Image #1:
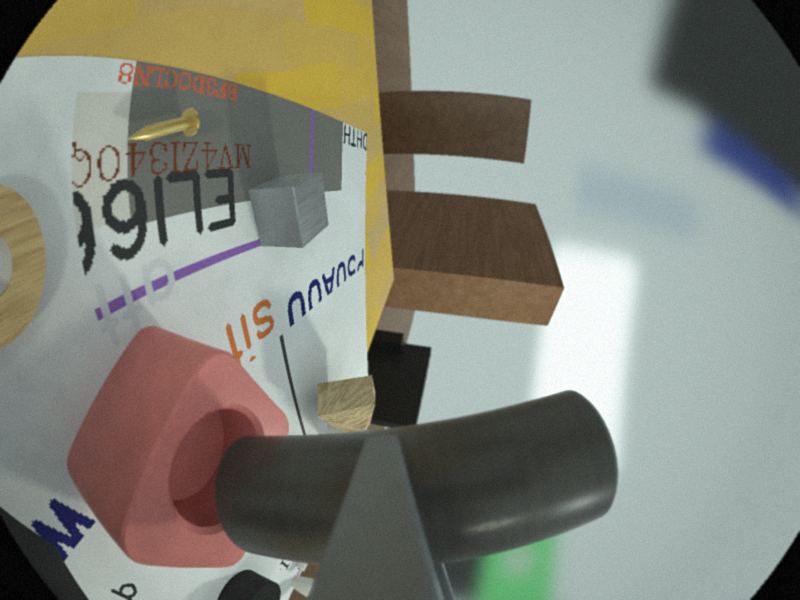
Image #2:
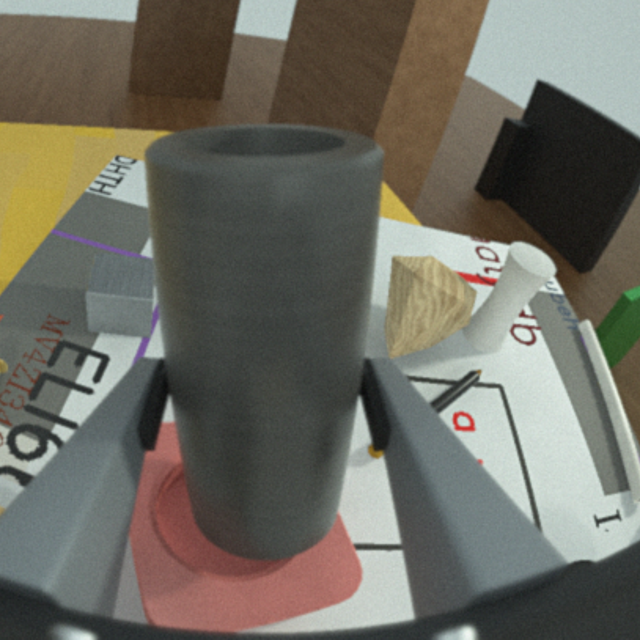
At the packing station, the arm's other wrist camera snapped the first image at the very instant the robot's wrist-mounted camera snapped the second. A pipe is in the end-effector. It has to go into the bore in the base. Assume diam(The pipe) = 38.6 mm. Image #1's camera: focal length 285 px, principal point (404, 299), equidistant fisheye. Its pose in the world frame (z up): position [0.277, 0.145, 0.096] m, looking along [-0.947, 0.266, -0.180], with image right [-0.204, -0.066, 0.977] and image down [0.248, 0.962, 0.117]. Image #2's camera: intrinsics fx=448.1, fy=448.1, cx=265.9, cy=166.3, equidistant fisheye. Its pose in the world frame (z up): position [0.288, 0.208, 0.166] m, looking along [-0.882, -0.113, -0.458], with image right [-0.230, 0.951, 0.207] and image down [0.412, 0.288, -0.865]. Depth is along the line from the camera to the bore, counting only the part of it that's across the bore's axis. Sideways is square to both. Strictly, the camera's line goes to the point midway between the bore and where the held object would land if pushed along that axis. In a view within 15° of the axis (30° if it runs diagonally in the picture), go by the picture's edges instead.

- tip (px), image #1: (257, 495)
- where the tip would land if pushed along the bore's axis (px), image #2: (258, 509)
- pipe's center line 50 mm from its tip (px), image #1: (423, 494)
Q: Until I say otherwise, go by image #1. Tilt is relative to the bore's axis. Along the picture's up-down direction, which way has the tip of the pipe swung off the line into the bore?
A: Downward
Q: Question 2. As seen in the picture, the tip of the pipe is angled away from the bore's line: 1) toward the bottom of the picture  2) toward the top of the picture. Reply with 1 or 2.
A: 1
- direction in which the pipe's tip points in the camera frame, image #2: [0.00, 0.97, 0.23]
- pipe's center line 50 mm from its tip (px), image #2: (264, 360)
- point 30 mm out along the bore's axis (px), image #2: (250, 470)
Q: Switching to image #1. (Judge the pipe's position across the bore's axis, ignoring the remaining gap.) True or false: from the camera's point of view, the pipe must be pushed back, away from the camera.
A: False
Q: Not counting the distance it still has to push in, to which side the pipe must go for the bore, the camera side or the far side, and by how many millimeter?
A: To the camera side, 7.4 mm.
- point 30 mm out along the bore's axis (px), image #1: (312, 513)
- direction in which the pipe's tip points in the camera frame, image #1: [-0.98, 0.18, 0.05]
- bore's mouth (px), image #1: (225, 473)
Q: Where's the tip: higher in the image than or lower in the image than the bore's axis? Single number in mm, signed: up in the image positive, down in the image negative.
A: -1.5
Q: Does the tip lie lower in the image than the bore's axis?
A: yes
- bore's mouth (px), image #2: (231, 508)
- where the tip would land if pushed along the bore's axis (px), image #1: (235, 483)
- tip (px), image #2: (264, 500)
